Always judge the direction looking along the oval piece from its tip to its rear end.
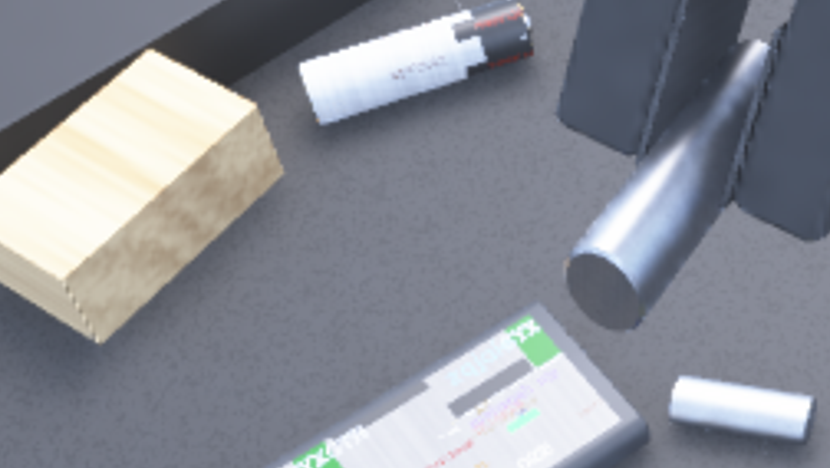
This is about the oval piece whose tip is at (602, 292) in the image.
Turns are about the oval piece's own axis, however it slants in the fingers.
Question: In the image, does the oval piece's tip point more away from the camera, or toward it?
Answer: Toward
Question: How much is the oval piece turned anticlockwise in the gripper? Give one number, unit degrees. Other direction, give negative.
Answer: 0
